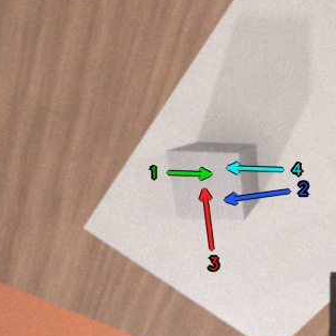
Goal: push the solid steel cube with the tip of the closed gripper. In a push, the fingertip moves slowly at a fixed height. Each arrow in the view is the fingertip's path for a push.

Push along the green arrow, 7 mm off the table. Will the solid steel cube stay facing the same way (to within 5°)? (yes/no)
yes
